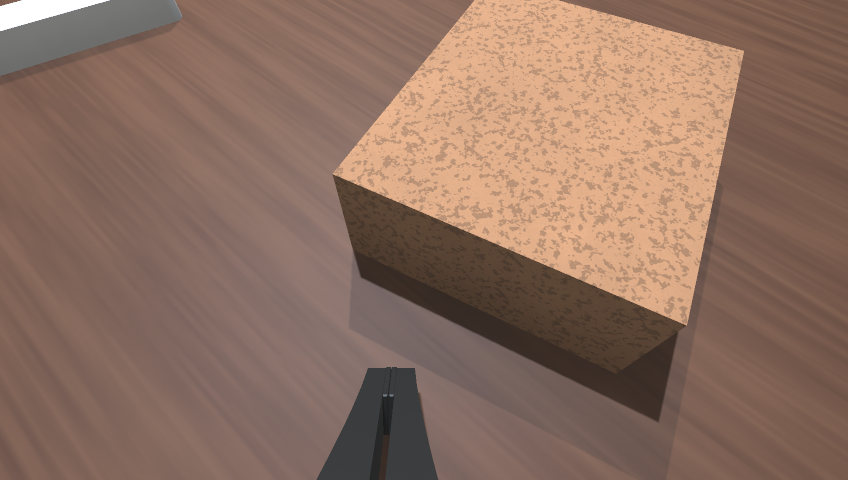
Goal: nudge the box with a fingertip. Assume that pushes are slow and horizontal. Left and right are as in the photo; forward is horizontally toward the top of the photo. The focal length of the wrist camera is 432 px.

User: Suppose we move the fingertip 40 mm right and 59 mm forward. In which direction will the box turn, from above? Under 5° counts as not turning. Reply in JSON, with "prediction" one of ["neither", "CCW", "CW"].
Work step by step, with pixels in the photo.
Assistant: The push goes from (392, 385) to (494, 236).
In the photo, it goes mostly up.
The center of mass is at (544, 152). Projected to the push's height, it's at (536, 176).
The push's line passes through the center of mass.
Pushing up, through the center of mass, slides it with almost no turn.
Answer: {"prediction": "neither"}

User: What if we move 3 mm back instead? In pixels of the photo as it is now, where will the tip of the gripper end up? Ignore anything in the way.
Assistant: (391, 393)

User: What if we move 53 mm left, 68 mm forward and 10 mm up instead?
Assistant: (263, 205)

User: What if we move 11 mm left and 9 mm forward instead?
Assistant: (360, 357)
